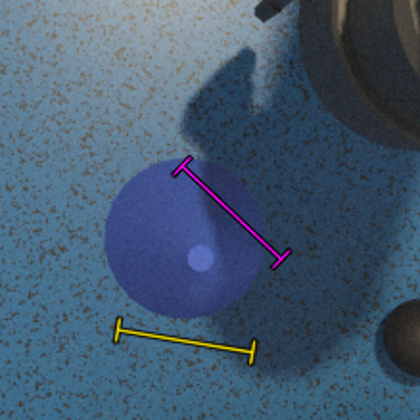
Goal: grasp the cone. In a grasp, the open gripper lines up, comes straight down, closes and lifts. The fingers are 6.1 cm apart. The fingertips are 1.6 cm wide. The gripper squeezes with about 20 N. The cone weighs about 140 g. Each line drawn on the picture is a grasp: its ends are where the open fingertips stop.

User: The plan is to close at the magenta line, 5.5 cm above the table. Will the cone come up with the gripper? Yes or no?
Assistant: No
